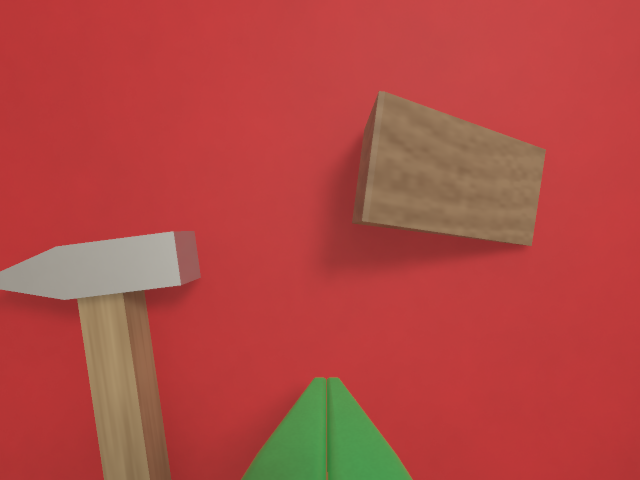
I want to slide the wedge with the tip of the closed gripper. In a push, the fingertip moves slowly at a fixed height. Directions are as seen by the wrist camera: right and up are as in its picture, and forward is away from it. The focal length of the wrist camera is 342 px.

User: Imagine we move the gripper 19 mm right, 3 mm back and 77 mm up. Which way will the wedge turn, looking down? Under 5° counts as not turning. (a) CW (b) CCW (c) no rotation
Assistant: a
